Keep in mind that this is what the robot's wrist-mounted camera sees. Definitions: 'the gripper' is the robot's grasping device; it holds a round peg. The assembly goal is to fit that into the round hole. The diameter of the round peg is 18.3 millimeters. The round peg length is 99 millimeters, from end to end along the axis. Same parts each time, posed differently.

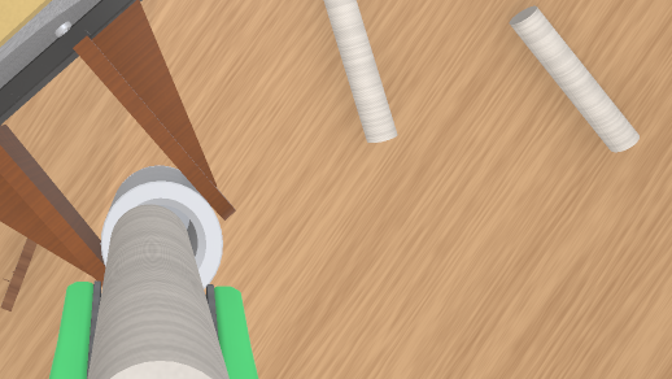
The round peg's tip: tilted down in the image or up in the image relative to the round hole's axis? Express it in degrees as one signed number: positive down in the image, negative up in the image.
-3
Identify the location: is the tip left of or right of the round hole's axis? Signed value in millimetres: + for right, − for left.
-3.0
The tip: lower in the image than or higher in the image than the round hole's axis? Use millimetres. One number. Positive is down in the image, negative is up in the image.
-3.2
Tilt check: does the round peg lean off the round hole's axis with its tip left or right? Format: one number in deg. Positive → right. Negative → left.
-1
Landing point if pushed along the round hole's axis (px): (150, 230)

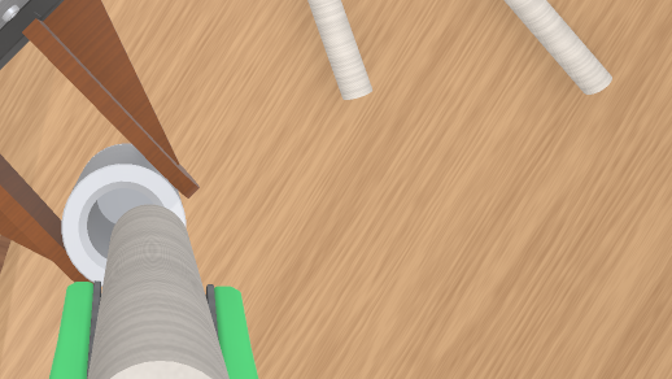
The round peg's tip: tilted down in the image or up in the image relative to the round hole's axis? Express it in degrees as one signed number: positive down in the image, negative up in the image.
0
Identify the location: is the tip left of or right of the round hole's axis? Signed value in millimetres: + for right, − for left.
6.3
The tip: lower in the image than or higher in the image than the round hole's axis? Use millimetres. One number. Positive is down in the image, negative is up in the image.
0.9
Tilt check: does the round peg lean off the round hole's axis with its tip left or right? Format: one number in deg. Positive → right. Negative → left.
0
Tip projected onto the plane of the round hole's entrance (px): (149, 231)

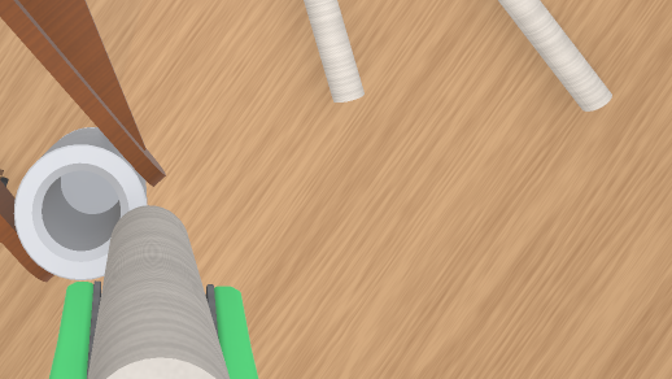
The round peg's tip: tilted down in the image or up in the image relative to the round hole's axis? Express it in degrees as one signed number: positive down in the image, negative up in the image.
0
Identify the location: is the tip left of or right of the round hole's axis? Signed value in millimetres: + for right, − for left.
16.0
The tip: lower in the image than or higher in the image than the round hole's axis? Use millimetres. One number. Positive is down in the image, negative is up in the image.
7.3
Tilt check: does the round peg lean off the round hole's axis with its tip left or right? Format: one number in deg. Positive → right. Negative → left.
0
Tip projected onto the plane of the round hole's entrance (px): (149, 244)

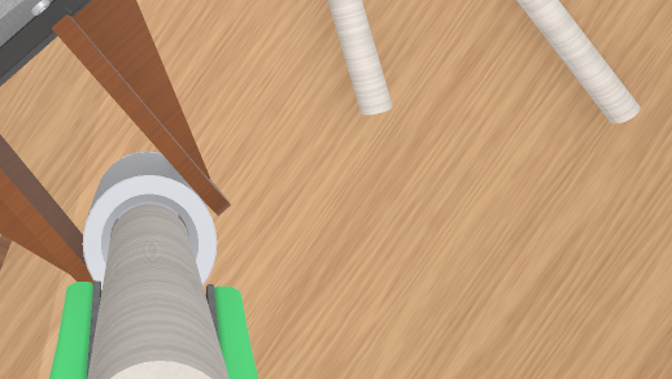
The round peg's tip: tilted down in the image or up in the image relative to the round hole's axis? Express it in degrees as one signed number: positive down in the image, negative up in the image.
0
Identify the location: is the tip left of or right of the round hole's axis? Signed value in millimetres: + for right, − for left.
0.0
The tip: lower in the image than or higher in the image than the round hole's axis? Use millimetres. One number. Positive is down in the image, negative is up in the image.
0.0
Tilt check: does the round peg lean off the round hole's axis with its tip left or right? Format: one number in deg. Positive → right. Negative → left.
0
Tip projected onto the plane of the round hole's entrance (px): (149, 243)

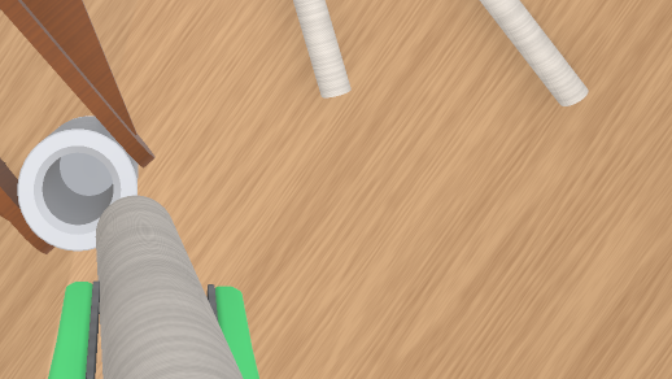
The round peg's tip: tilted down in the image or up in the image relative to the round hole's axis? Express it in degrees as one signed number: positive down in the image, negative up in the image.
-3
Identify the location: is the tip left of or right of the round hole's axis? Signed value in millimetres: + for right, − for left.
15.1
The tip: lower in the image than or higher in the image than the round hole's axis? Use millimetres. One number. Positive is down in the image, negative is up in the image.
6.9
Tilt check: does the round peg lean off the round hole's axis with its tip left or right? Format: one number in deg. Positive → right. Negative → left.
-4
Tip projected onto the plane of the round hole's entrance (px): (135, 217)

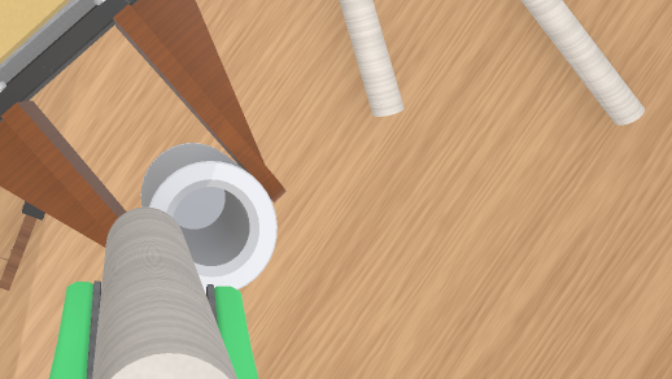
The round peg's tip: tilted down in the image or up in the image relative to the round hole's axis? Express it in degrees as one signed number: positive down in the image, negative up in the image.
0
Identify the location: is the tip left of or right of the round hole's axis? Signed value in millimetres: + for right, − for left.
-15.7
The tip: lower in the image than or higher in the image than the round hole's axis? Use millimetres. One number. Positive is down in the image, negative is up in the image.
3.5
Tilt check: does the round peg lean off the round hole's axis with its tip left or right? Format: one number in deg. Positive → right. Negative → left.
0
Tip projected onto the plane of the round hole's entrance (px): (145, 243)

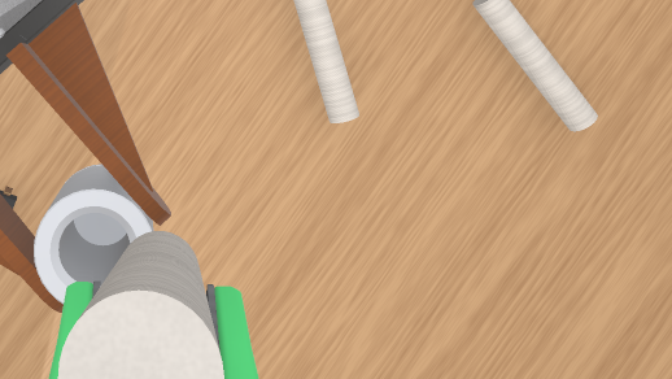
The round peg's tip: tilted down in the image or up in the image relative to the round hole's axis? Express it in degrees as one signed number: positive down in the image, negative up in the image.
8
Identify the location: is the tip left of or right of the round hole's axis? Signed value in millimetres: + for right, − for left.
16.1
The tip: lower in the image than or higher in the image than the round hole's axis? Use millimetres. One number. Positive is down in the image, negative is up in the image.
-0.2
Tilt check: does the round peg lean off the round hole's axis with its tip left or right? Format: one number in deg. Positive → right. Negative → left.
3
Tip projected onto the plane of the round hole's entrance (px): (157, 250)

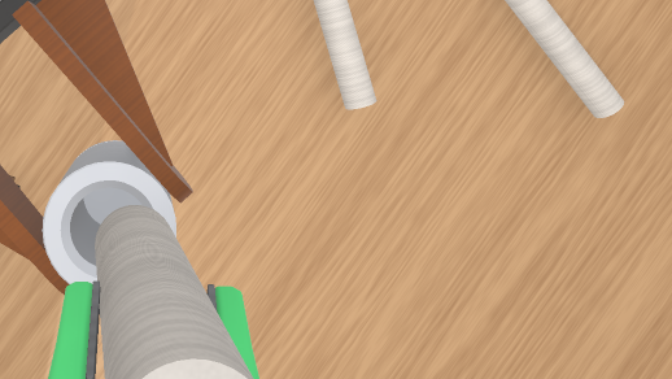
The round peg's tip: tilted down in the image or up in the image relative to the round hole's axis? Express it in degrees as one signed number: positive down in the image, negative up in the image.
0
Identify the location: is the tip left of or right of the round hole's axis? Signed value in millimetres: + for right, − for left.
5.9
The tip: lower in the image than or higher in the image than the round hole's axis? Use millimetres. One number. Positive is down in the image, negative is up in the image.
3.3
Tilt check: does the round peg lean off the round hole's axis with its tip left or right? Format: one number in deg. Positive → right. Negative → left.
-4
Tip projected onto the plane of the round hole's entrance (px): (134, 244)
